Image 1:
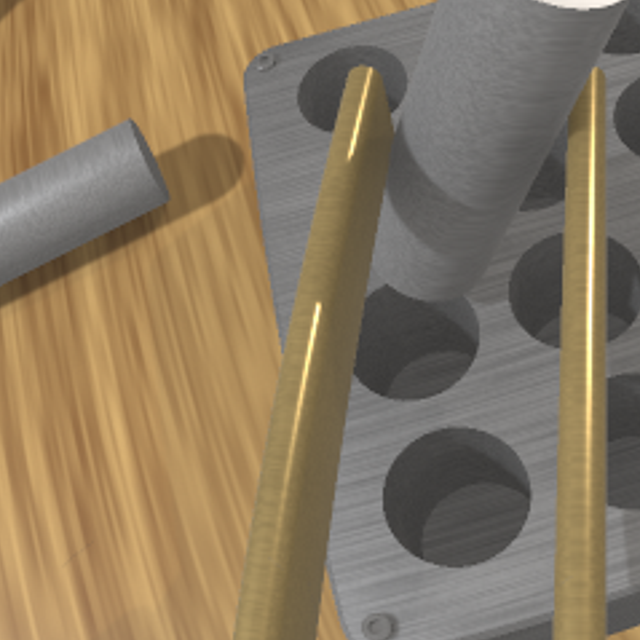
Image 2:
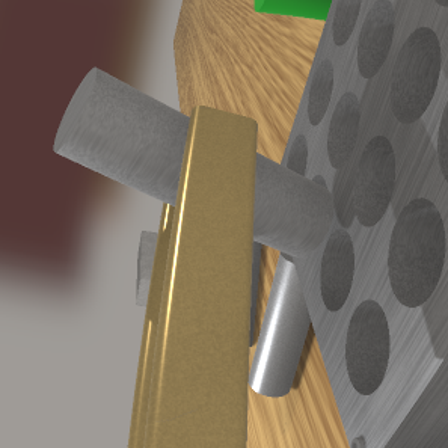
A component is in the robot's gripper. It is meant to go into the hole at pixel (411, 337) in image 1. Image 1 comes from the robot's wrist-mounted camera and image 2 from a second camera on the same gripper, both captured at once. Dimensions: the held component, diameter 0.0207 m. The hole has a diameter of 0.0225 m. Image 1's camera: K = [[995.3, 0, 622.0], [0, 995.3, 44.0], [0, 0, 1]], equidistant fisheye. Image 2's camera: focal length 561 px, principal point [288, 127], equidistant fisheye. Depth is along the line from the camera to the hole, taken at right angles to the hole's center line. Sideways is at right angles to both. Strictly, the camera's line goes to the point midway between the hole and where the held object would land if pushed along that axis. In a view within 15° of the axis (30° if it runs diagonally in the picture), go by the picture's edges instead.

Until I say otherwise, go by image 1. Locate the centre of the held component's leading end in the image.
[427, 244]

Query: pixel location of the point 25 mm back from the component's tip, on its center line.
[463, 159]

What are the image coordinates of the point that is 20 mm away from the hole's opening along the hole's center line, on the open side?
[384, 277]

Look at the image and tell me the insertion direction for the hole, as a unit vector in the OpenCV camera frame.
[0.02, 0.68, 0.74]

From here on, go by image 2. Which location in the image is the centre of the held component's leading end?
[307, 220]

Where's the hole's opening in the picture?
[336, 270]

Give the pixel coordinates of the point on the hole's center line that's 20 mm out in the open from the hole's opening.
[264, 262]

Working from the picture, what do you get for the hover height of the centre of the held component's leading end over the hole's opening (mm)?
8.0

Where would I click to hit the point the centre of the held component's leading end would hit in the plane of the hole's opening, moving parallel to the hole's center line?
[334, 224]

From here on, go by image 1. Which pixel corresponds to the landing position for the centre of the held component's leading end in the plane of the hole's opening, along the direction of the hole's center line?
[436, 268]

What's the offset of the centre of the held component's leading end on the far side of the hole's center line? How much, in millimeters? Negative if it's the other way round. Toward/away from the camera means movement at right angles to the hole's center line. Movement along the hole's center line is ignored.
10.5

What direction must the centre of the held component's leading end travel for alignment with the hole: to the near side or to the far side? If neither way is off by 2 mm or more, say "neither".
Near side

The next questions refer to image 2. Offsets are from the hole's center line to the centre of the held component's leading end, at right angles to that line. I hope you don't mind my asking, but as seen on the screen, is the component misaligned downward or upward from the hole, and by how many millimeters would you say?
Upward, 12.3 mm

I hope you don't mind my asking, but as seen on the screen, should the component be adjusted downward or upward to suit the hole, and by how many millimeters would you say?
Downward, 12.3 mm
